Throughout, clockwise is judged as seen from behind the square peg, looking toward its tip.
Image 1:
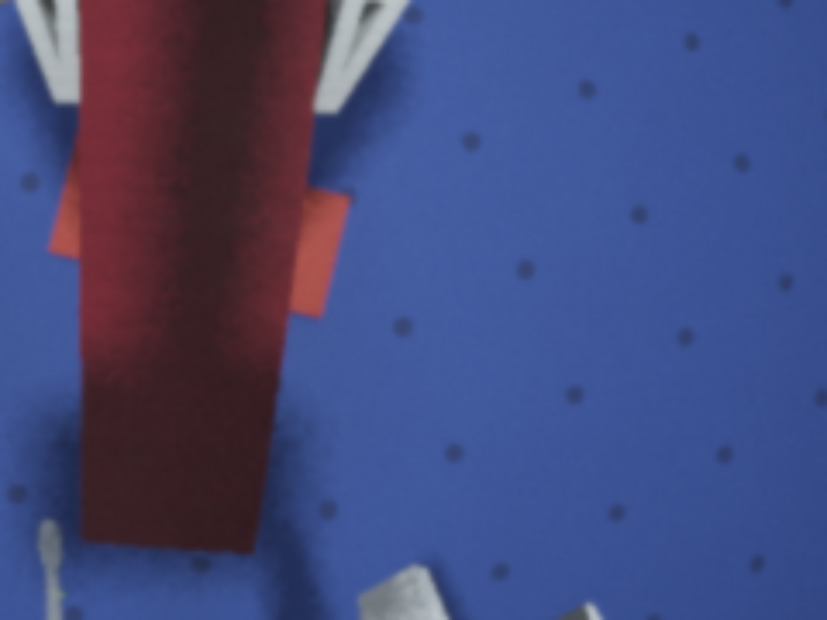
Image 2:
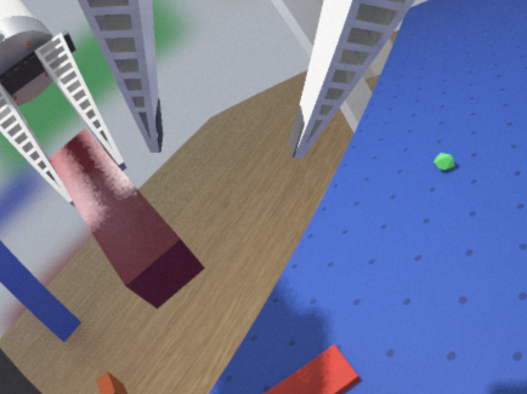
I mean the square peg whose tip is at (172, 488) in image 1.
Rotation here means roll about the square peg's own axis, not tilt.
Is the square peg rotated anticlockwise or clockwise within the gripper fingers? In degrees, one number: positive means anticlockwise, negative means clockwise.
-4.1
